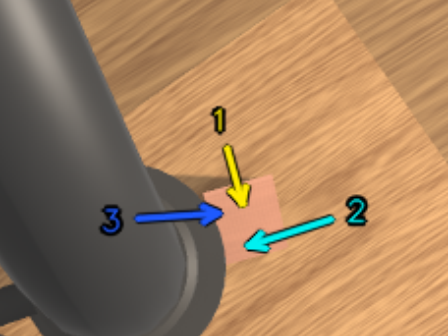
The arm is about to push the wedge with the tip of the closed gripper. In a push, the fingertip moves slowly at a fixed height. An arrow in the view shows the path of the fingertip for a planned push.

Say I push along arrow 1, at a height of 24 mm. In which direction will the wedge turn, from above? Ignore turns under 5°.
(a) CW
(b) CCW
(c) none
c
